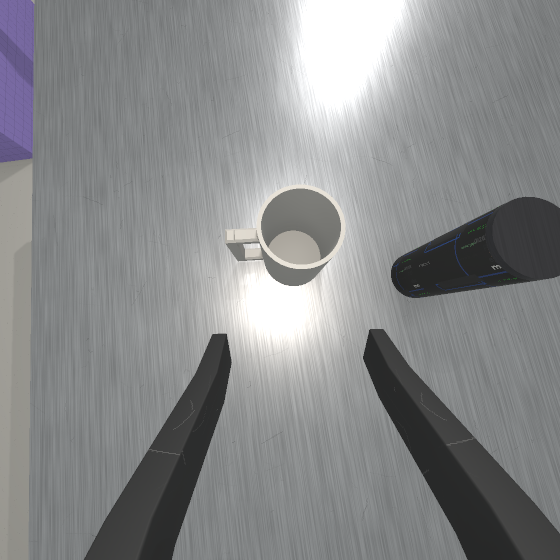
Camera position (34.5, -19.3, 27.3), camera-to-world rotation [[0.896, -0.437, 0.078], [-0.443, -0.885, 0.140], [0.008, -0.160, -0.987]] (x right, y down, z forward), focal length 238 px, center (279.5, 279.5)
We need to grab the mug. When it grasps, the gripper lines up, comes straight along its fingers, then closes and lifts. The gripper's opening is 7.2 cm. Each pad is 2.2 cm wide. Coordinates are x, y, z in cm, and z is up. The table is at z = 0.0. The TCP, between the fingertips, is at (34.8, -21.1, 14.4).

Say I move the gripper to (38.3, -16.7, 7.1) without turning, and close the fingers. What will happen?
It slips out as the fingers close.
